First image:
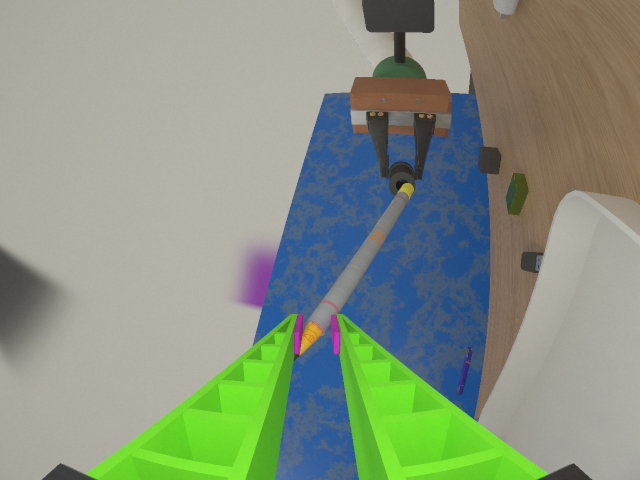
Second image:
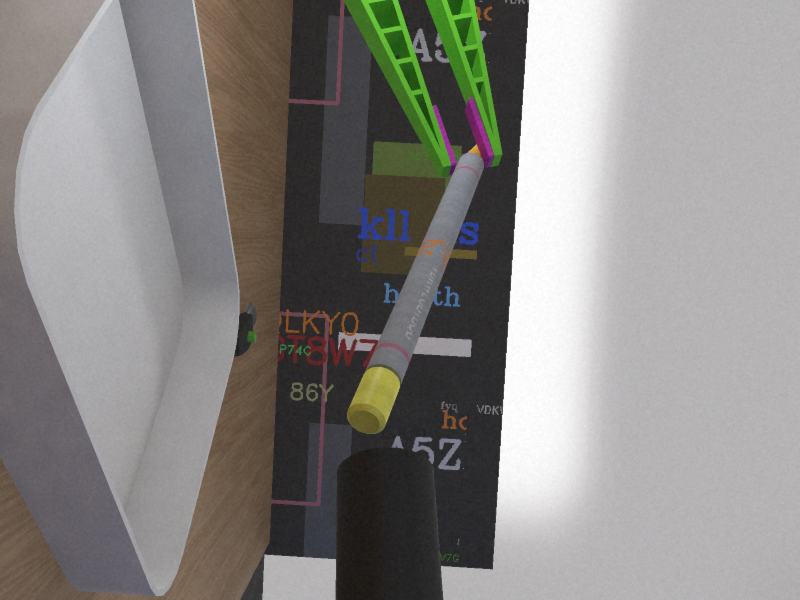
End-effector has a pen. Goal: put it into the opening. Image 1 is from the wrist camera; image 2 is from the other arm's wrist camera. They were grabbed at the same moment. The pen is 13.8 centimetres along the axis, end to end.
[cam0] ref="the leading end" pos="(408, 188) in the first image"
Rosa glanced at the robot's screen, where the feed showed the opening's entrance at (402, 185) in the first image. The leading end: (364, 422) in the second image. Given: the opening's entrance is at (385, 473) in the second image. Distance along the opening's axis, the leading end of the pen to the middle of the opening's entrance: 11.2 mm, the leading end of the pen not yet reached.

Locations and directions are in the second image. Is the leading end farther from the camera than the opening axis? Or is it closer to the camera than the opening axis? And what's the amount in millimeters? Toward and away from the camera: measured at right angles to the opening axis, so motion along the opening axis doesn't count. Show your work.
The second image: leading end at (364, 422), opening at (385, 473)
The first image: leading end at (408, 188), opening at (402, 185)
Let g be the gap along the axis, d the offset away from the second image's camera, and s the offset to the right in the second image
s ≈ -3.8 mm
In the second image it looks 10.1 mm out along the axis: 0.87 g - 0.5 d - 0.01 s = 10.1
In the first image it looks 2.0 mm out along the axis: 0.21 g + 0.97 d - 0.11 s = 2.0
Solving: g = 11.1 mm, d = -0.8 mm
Final answer: 0.8 mm closer
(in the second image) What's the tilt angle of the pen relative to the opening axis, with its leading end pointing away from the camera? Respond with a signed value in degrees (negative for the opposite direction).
-14
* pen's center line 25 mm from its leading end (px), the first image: (397, 205)
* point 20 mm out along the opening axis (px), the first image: (402, 192)
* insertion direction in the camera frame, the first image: [0.25, -0.36, 0.90]
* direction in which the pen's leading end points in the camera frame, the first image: [0.50, -0.53, 0.69]
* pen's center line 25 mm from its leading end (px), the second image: (395, 347)
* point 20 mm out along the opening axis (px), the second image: (382, 388)
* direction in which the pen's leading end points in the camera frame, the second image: [-0.24, 0.55, -0.80]
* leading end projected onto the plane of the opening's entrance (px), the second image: (365, 471)
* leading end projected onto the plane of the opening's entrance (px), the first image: (407, 184)
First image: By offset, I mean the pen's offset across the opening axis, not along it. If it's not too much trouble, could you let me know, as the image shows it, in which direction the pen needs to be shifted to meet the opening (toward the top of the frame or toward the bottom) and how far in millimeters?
Toward the bottom of the frame, 1.0 mm
